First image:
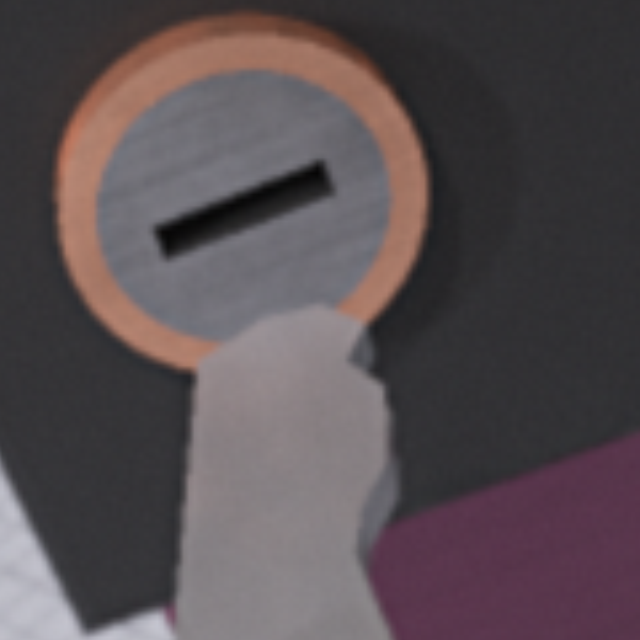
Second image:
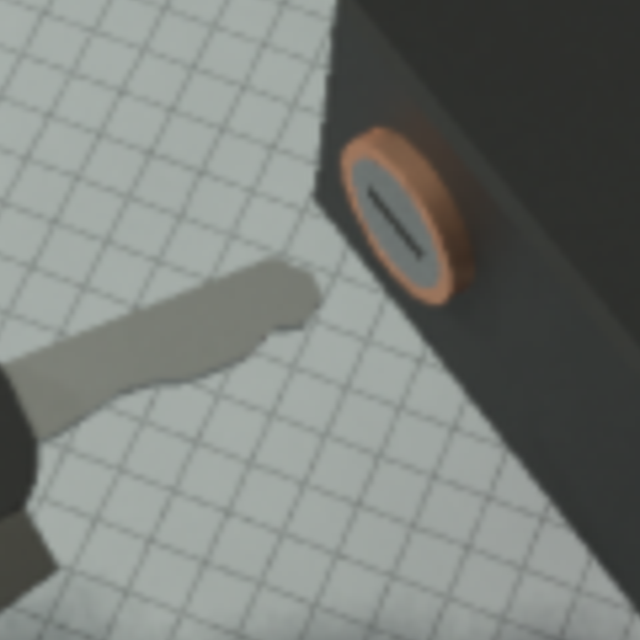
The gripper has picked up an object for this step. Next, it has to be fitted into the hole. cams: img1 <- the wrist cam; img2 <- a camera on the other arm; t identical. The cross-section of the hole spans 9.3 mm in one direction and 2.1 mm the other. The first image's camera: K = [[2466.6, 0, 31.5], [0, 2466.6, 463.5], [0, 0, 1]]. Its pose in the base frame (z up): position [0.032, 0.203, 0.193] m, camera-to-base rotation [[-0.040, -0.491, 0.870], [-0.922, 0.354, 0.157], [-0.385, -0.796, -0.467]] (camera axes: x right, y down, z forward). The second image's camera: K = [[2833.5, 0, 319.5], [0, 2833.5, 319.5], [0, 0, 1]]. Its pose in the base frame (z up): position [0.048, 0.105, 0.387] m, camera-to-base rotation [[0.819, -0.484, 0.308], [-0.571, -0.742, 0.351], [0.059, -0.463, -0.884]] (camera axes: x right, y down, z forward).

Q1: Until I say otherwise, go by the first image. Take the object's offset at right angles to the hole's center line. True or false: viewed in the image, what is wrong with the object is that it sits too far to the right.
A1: True
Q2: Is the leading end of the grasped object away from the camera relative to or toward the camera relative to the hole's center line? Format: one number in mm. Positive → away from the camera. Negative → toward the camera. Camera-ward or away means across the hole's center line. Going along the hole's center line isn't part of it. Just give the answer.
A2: 2.0
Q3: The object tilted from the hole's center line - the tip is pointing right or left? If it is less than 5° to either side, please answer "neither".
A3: Right
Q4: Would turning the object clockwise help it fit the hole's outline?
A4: No.
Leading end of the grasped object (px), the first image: (297, 328)
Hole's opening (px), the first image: (243, 210)
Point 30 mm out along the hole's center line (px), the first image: (330, 513)
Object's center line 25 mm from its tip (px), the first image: (293, 616)
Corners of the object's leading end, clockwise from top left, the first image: (265, 317), (320, 304), (330, 338), (274, 351)
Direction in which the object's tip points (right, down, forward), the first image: [0.10, -0.49, 0.87]
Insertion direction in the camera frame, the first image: [-0.04, -0.49, 0.87]
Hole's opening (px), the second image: (395, 223)
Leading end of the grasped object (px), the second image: (316, 287)
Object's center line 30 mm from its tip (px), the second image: (42, 397)
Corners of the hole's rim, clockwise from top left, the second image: (369, 184), (423, 252), (421, 262), (368, 195)
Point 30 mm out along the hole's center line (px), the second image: (144, 370)
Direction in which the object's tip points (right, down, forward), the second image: [0.88, -0.36, 0.31]
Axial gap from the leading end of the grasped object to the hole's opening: 10.1 mm
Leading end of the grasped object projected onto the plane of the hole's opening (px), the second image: (398, 239)
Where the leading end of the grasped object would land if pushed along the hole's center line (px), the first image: (271, 240)
